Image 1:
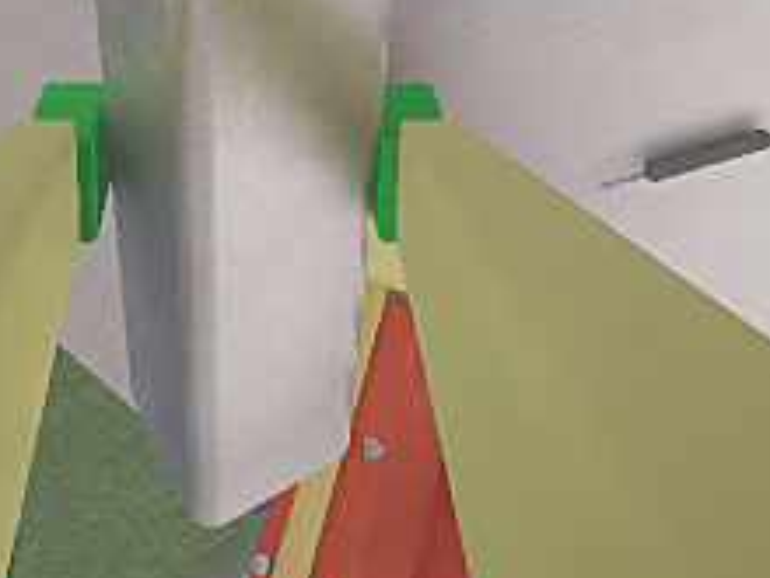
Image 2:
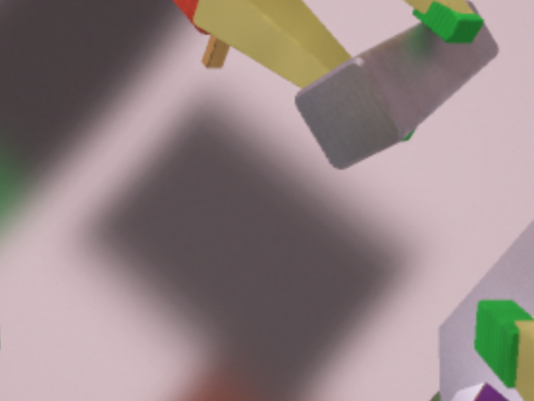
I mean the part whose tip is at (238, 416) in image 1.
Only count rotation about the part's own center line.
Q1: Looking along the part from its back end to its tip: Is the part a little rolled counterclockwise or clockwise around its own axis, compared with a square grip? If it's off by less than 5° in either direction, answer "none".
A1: Counterclockwise
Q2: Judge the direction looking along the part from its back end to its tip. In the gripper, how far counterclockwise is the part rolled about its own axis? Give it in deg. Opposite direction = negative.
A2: 29
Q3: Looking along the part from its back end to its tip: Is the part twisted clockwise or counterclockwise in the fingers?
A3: Counterclockwise
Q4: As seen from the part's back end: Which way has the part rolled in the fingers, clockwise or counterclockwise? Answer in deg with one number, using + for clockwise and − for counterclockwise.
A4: -29
